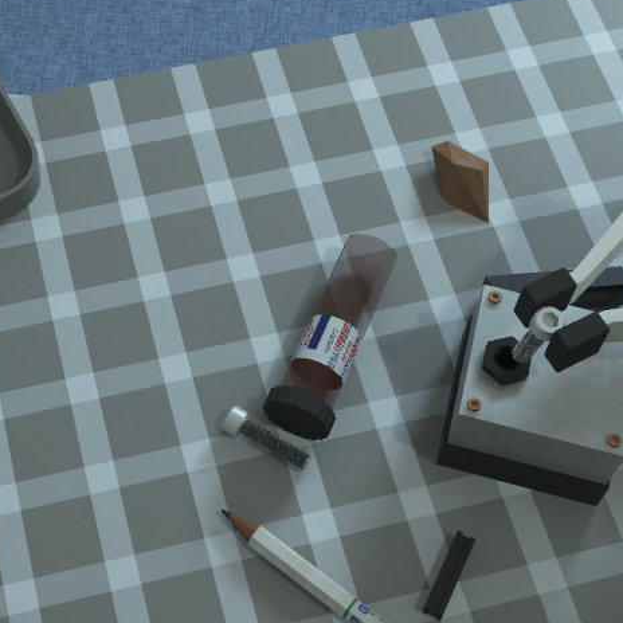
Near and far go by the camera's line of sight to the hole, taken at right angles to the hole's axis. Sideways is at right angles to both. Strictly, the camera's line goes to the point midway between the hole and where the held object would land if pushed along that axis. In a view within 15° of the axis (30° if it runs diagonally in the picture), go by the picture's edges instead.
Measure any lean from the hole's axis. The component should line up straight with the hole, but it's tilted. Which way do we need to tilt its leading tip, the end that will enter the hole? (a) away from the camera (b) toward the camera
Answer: b
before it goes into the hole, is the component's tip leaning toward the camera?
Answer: no
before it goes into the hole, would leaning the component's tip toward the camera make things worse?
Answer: no
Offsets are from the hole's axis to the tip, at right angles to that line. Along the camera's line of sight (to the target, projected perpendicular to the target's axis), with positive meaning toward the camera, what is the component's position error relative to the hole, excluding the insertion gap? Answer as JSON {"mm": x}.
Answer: {"mm": 1}
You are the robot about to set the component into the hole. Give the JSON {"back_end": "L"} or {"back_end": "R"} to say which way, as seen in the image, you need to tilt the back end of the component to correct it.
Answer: {"back_end": "L"}
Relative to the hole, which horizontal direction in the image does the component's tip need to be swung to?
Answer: Right
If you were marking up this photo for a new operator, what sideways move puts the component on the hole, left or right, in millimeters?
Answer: Left, 4 mm
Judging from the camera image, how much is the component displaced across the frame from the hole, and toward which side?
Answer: 4 mm toward the right
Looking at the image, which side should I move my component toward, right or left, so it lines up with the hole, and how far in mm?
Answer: Left, 4 mm
